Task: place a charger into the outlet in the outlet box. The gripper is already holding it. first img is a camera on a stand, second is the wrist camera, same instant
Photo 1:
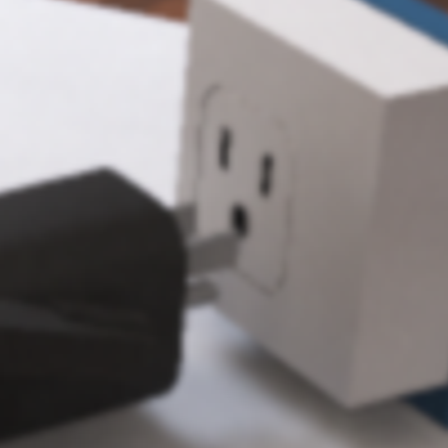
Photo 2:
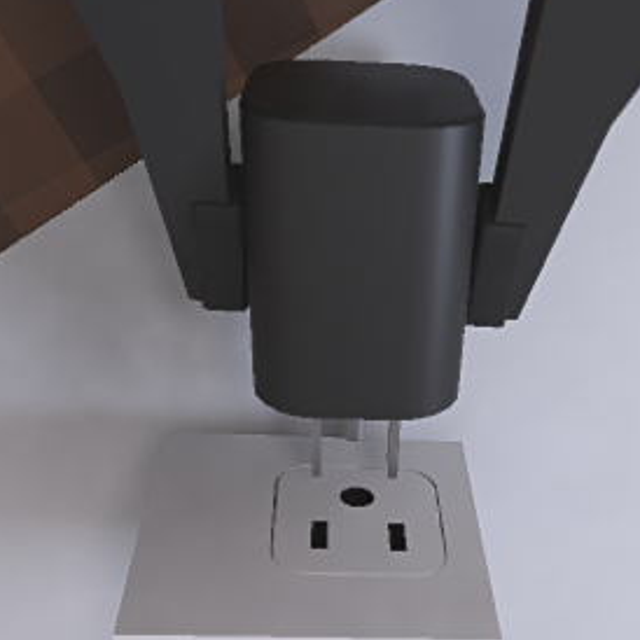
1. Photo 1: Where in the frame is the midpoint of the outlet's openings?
(242, 189)
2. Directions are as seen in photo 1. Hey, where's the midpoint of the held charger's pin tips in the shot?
(214, 259)
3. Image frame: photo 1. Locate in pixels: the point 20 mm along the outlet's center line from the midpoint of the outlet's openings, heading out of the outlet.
(143, 210)
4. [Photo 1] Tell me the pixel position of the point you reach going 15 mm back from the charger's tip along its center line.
(141, 279)
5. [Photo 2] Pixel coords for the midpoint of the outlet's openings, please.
(357, 517)
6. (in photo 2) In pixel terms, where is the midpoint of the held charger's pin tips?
(354, 453)
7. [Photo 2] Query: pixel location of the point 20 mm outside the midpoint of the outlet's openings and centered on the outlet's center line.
(364, 412)
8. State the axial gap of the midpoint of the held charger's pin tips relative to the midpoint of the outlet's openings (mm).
5.0
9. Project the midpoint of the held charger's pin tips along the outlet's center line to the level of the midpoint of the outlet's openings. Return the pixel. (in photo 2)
(352, 477)
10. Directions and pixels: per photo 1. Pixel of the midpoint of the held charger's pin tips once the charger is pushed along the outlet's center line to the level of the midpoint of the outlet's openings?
(238, 254)
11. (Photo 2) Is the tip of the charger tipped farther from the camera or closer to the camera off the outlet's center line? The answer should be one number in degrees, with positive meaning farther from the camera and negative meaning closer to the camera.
-1
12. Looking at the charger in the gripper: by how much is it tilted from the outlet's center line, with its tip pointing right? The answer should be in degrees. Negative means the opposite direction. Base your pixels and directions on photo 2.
1
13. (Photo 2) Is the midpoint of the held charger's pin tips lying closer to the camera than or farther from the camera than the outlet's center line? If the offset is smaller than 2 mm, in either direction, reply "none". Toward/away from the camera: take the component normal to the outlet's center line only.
Farther
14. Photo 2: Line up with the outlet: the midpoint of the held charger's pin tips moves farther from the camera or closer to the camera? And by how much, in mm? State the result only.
11.8 mm closer
